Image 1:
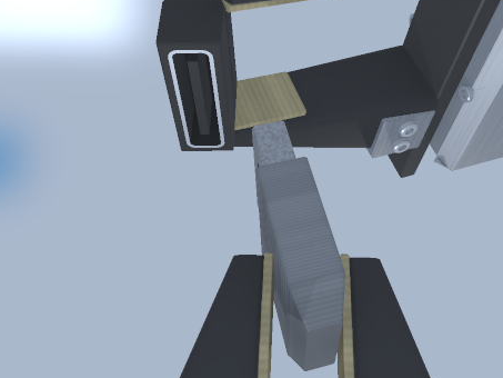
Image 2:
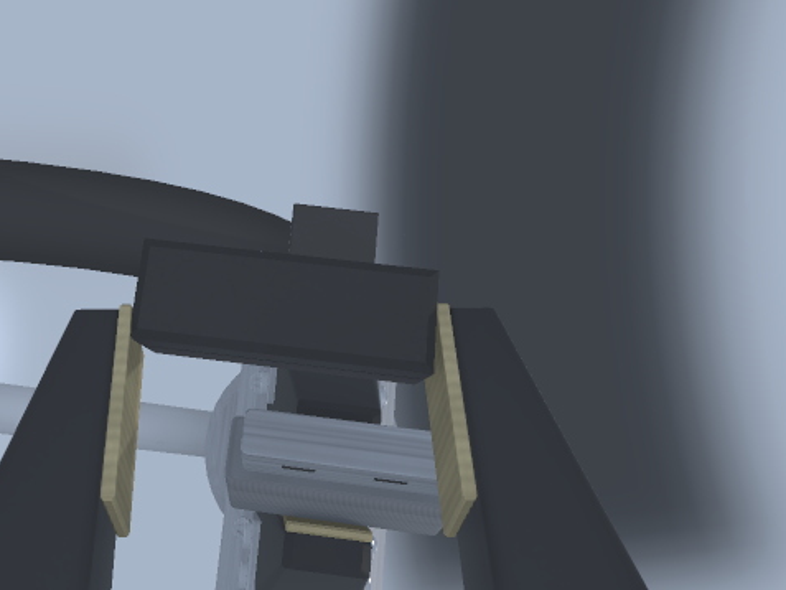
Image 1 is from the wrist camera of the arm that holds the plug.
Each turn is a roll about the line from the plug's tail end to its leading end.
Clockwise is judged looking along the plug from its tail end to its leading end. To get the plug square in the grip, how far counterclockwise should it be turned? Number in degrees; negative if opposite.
0
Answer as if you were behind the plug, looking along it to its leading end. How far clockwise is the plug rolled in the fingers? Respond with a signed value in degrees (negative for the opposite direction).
0
